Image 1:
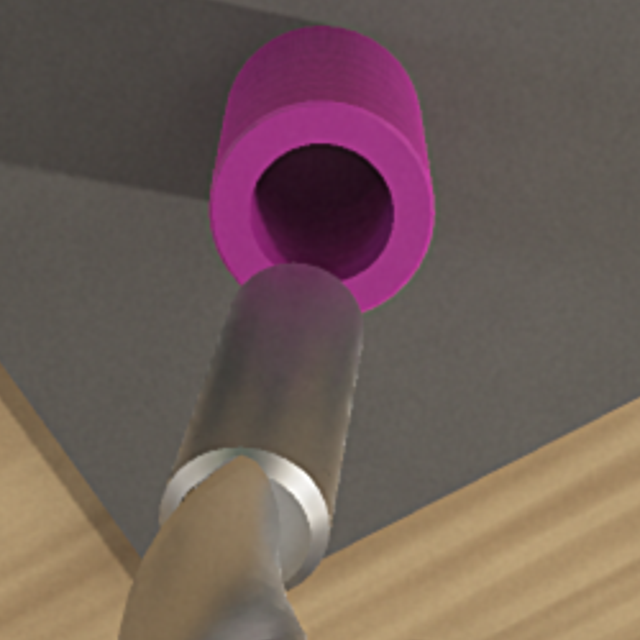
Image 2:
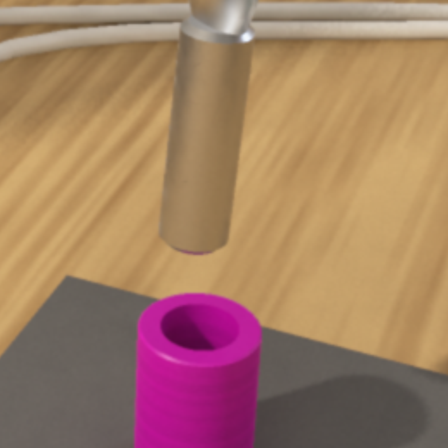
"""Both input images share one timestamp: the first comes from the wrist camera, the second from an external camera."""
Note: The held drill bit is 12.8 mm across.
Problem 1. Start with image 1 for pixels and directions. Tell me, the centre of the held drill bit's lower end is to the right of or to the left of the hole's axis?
left

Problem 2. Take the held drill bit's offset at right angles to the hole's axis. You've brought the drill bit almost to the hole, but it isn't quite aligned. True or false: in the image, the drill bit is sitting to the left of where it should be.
True

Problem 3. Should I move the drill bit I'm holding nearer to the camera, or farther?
I should move it nearer.

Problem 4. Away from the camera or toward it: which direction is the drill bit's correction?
Toward the camera.

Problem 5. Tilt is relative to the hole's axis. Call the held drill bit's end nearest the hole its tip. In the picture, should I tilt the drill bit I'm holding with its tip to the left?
Yes
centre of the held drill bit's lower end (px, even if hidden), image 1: (296, 323)
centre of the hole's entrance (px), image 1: (321, 214)
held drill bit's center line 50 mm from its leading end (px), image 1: (229, 583)
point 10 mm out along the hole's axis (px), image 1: (321, 248)
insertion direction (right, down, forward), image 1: [-0.02, -0.49, 0.87]
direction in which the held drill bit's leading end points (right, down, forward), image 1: [0.05, -0.49, 0.87]
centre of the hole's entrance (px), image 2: (199, 326)
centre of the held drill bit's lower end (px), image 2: (192, 240)
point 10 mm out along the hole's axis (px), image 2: (202, 281)
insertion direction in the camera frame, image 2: [0.01, 0.89, 0.46]
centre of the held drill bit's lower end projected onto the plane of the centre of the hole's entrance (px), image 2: (189, 307)
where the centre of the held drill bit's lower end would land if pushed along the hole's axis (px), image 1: (299, 269)
